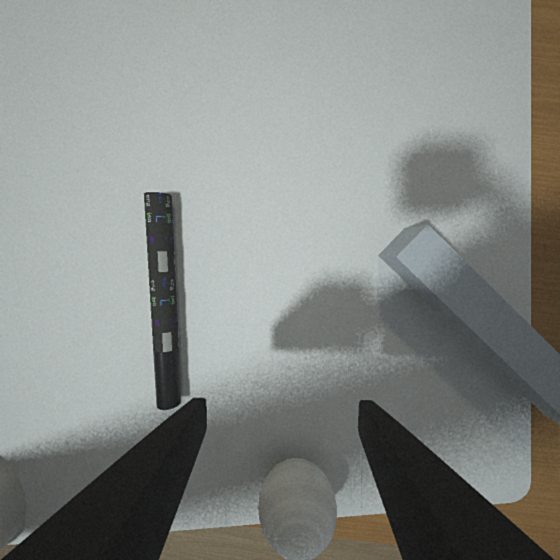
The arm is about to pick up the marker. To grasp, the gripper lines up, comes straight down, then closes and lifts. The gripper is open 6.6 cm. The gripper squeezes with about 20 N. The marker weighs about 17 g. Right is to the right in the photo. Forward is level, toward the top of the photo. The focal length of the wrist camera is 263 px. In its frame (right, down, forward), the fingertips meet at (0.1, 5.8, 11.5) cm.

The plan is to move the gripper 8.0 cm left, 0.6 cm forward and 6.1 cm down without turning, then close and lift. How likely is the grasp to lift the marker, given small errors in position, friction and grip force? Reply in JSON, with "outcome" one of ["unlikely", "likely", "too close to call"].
{"outcome": "too close to call"}

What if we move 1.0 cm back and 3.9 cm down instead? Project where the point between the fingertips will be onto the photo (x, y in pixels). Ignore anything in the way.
(282, 388)

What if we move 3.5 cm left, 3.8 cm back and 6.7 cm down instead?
(234, 404)

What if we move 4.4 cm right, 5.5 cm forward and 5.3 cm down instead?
(354, 275)

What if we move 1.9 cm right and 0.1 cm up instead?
(326, 415)

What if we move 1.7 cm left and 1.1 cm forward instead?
(242, 389)

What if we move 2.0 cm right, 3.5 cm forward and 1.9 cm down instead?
(322, 323)

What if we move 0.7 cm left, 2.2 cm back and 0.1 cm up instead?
(265, 460)

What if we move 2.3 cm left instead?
(229, 413)
